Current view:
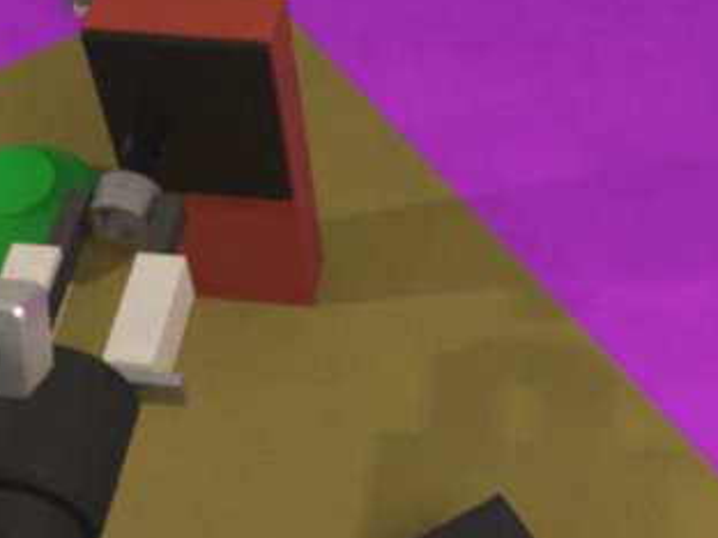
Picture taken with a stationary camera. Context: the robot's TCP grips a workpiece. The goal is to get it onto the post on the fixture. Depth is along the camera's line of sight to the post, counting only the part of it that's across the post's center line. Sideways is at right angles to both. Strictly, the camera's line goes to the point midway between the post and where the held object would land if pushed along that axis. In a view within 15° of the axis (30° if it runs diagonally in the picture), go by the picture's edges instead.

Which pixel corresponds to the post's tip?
(136, 163)
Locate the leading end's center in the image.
(132, 190)
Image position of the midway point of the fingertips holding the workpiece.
(128, 202)
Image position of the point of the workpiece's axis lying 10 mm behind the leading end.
(126, 209)
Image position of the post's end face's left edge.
(119, 157)
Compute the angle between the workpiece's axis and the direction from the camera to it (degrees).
57
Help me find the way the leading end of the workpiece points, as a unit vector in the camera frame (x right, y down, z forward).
[0.15, -0.84, 0.52]
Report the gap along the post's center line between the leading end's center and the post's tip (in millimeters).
12
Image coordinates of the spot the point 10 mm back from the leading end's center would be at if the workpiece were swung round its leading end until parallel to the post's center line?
(126, 207)
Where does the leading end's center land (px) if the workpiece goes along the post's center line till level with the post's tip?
(139, 171)
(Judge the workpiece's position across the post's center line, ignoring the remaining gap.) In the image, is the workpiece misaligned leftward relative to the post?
No
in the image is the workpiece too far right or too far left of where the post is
too far right
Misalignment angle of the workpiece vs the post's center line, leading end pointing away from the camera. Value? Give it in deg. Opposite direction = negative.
-6
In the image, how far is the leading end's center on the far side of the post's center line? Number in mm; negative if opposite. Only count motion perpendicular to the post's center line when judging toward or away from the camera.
+4
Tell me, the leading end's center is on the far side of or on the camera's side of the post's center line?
far side
